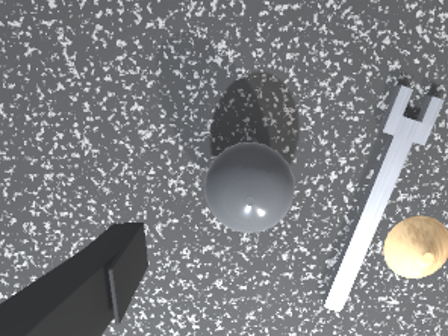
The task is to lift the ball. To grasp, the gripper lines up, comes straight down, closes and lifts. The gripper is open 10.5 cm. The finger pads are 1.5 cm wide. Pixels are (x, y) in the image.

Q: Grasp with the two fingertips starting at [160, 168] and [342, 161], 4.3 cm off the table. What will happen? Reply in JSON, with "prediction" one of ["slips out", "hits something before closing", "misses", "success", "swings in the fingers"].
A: {"prediction": "slips out"}
